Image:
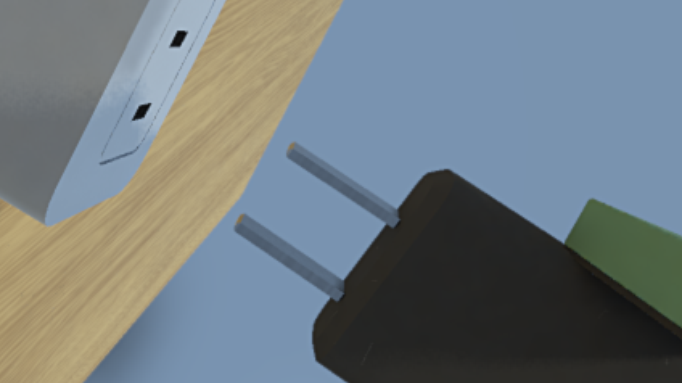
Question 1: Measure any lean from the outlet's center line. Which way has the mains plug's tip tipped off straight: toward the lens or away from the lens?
Toward the lens, by 7°.

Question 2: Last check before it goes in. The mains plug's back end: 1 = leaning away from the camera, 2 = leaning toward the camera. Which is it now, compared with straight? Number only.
1

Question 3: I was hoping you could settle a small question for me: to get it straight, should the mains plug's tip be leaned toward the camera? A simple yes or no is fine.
No

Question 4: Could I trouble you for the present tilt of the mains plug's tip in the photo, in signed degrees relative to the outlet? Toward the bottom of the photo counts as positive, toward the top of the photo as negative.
-5°

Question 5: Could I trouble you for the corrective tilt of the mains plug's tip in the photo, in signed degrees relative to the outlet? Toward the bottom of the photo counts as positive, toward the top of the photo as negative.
+5°

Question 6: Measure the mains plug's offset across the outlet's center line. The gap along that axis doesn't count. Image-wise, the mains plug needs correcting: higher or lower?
Higher

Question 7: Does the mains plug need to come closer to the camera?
No.

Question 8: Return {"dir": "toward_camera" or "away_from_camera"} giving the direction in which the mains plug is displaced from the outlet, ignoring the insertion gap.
{"dir": "toward_camera"}

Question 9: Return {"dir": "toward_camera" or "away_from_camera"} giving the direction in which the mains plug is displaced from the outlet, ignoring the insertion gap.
{"dir": "toward_camera"}
